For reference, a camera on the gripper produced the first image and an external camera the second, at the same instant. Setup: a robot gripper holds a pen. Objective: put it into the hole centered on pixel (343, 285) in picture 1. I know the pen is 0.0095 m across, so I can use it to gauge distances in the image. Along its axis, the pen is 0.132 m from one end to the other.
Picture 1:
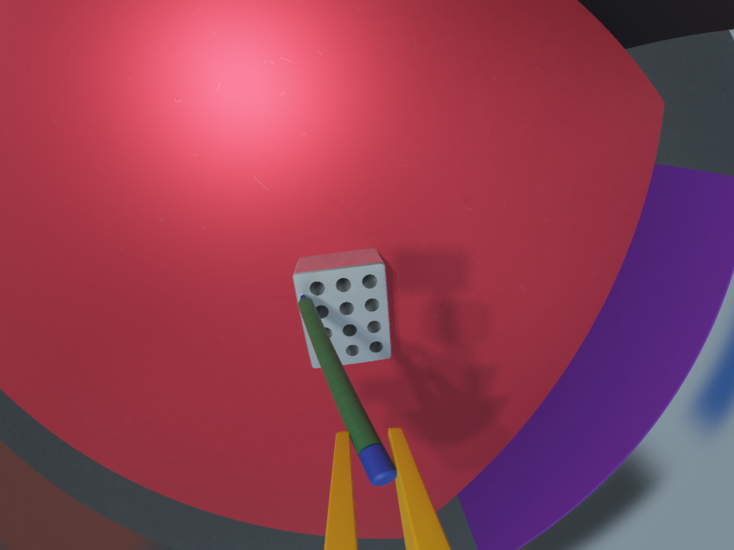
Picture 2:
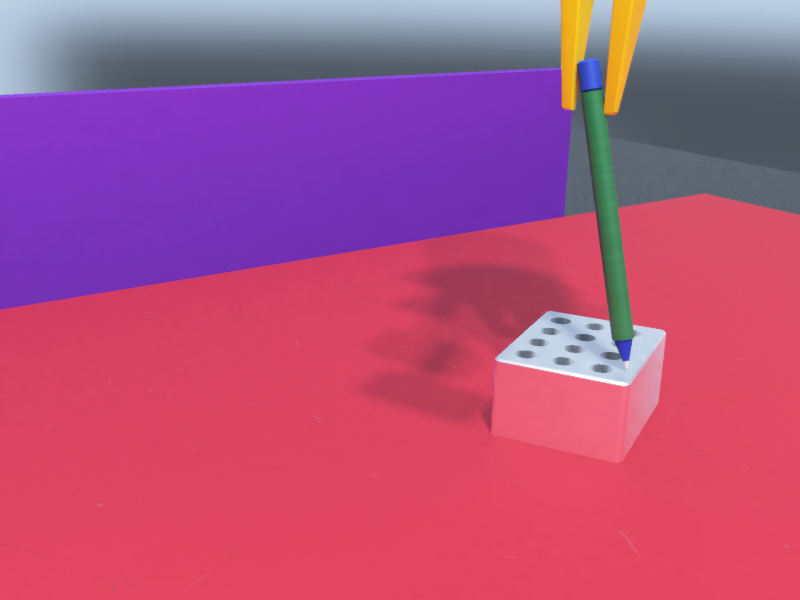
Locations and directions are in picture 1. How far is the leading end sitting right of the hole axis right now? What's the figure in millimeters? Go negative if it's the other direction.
-26.8
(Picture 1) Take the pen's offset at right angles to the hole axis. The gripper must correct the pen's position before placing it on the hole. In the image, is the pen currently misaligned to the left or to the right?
To the left
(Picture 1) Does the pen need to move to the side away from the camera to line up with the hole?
No
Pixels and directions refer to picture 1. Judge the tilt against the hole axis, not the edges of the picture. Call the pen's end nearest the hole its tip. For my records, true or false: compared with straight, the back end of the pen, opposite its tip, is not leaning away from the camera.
False
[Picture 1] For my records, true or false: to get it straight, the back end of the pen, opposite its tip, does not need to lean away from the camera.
True
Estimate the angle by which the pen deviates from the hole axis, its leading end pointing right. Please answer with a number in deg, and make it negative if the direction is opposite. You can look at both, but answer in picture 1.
-15
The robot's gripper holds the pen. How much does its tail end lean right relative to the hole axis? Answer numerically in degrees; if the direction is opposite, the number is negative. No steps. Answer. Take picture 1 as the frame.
15
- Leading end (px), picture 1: (301, 294)
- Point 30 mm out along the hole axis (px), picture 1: (346, 304)
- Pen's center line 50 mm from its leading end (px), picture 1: (320, 339)
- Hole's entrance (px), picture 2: (563, 361)
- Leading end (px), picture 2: (626, 368)
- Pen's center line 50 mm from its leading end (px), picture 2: (612, 253)
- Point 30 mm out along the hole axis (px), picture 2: (568, 296)
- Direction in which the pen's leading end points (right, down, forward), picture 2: [0.15, 0.98, 0.10]
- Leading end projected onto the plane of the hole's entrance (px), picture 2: (626, 371)
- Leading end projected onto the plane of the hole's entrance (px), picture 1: (302, 293)
